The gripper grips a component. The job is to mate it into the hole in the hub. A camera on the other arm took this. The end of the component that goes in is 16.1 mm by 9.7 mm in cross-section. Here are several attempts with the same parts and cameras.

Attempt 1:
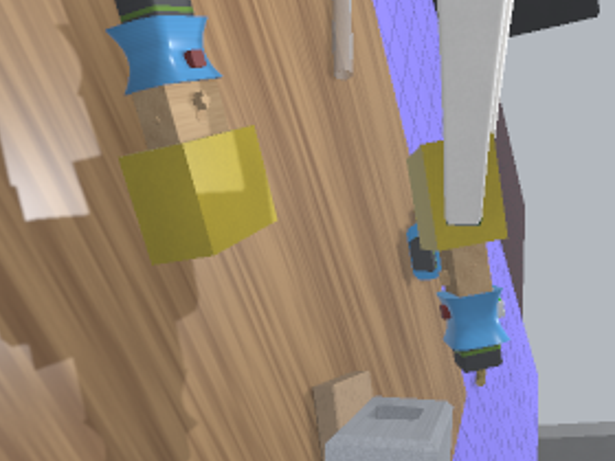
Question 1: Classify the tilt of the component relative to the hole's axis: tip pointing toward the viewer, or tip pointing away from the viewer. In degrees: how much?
Away, 4°
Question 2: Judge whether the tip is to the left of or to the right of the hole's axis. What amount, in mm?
Right, 18 mm
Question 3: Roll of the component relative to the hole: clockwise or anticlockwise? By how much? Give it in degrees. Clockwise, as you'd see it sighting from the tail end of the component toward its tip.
Anticlockwise, 12°

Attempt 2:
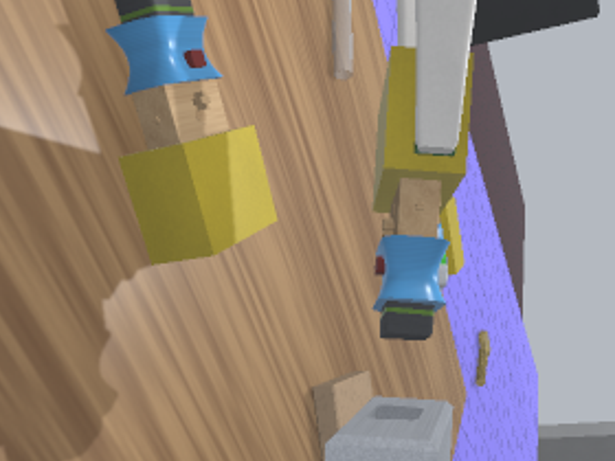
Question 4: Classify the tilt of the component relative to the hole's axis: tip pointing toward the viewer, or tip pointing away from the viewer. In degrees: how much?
Toward, 9°
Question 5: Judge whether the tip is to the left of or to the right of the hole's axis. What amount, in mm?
Right, 1 mm
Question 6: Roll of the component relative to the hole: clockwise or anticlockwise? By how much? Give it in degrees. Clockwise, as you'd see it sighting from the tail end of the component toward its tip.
Anticlockwise, 12°

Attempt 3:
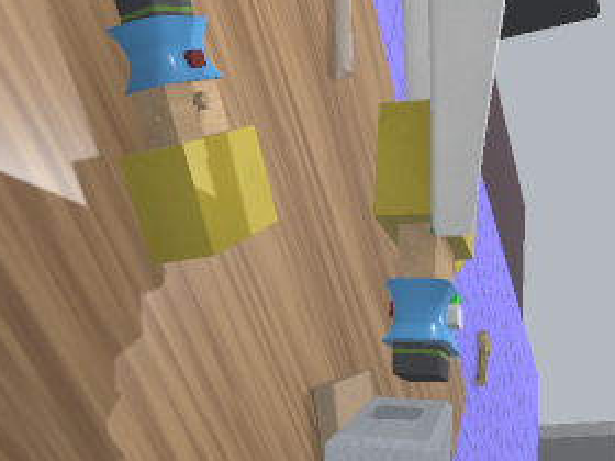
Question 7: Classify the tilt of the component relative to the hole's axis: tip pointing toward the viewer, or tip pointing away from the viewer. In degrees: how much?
Toward, 14°
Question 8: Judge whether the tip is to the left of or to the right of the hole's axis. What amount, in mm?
Right, 5 mm
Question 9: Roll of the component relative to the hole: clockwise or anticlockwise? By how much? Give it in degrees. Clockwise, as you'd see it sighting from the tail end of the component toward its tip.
Clockwise, 6°

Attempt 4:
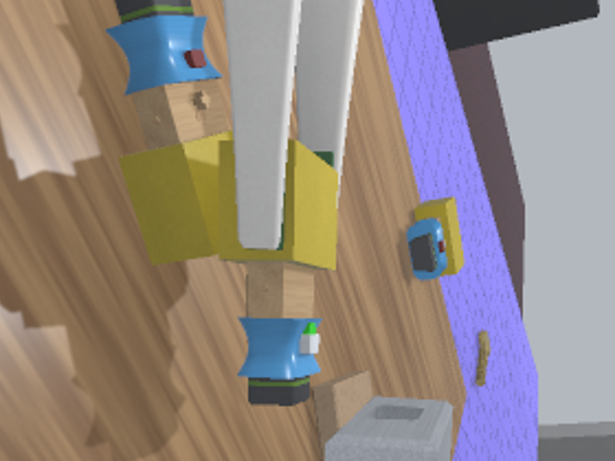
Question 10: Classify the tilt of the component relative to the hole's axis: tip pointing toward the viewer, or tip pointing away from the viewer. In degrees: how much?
Toward, 3°
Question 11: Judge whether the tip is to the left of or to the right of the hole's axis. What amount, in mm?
Left, 25 mm
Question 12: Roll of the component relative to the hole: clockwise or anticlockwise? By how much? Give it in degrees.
Clockwise, 2°
